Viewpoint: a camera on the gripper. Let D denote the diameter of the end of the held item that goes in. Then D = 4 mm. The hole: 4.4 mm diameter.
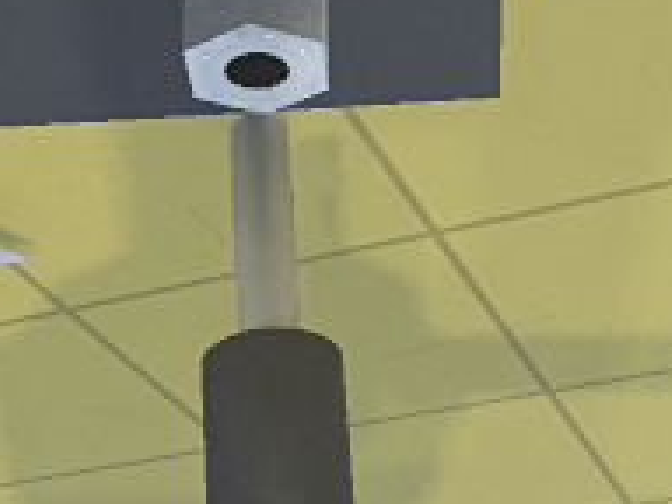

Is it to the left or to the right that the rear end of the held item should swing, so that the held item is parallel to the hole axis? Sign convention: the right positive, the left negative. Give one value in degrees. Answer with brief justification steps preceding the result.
Leading end at (258, 124)
20 mm back along its center line: (273, 391)
If it were straight, that would be at (258, 400)
The difference has a component of 15.5 px to the right
At about 16.16 px/mm, that's 15.5 / 16.16 = 1.0 mm
Its rear end leans asin(1.0 / 20) = 3° that way, so its leading end points to the left
Answer: -3
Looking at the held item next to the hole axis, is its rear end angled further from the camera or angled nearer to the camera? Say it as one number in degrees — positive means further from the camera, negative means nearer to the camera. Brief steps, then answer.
Leading end at (258, 124)
20 mm back along its center line: (273, 391)
If it were straight, that would be at (258, 400)
The difference has a component of 8.4 px nearer to the camera
At about 6.63 px/mm, that's 8.4 / 6.63 = 1.3 mm
Its rear end leans asin(1.3 / 20) = 4° that way, so its leading end points further from the camera
Answer: -4
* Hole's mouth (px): (257, 71)
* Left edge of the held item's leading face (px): (237, 125)
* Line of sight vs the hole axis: 56°
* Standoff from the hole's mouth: 4.3 mm
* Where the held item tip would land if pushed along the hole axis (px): (258, 69)
